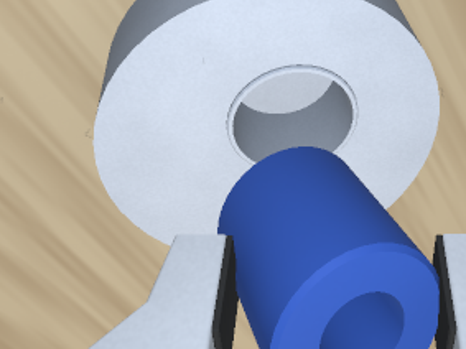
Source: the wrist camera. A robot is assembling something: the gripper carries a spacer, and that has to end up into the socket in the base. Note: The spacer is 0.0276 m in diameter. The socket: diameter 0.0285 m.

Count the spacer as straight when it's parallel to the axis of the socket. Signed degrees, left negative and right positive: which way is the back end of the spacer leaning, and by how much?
+14°

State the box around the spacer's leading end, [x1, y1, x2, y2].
[217, 146, 358, 284]

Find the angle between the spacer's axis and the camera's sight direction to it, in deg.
39

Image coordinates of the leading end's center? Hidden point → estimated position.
[291, 216]

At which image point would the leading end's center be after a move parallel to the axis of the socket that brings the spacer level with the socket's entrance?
[272, 105]

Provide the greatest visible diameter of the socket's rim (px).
122

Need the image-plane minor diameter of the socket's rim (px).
94

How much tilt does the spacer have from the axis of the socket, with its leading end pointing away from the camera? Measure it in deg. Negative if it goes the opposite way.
+11

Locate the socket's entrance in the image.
[294, 122]

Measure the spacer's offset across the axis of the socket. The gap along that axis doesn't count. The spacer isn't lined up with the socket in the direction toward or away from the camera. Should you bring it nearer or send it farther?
Farther

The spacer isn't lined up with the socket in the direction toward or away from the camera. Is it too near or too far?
Too near

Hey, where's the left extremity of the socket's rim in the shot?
[233, 136]

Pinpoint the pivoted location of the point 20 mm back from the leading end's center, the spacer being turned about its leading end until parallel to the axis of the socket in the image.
[308, 315]
